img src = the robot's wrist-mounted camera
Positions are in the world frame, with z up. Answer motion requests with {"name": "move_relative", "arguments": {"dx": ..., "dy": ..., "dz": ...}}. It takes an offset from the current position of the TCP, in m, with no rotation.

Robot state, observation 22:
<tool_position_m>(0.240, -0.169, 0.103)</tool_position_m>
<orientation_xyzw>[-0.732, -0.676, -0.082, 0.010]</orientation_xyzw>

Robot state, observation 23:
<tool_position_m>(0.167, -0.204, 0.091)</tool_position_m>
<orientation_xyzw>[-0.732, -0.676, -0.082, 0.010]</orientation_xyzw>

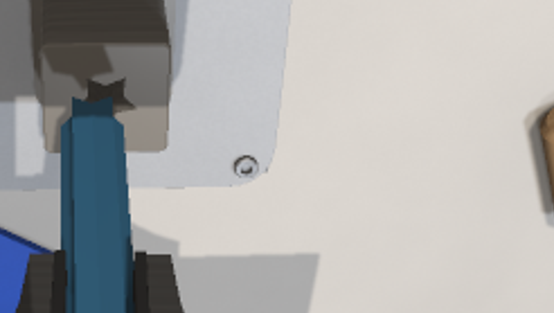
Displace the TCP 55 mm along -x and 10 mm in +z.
{"name": "move_relative", "arguments": {"dx": -0.055, "dy": 0.000, "dz": 0.010}}
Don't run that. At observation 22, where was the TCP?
(0.240, -0.169, 0.103)
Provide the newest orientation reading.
[-0.732, -0.676, -0.082, 0.010]
